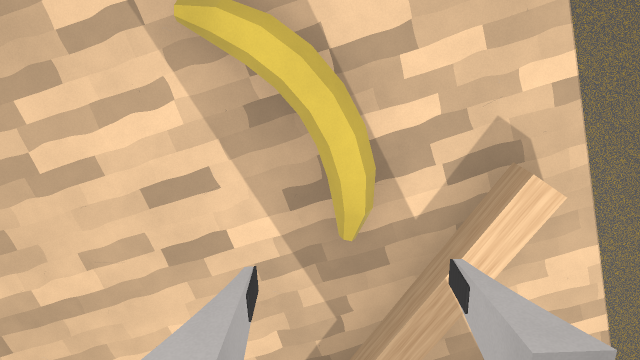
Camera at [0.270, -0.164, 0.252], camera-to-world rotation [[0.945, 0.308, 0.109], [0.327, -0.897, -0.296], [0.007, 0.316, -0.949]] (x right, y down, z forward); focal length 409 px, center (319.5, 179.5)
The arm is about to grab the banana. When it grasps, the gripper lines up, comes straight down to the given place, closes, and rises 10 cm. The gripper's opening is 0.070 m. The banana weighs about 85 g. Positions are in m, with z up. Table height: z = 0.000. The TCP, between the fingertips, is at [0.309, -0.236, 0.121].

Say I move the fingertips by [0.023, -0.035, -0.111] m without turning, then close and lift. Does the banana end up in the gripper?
No.

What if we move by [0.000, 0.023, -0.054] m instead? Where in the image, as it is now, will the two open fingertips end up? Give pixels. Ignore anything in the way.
[286, 176] and [434, 171]

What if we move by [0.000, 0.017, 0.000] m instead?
[271, 238] and [469, 231]

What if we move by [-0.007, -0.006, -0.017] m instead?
[242, 262] and [413, 255]

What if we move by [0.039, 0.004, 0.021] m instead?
[367, 335] and [583, 327]
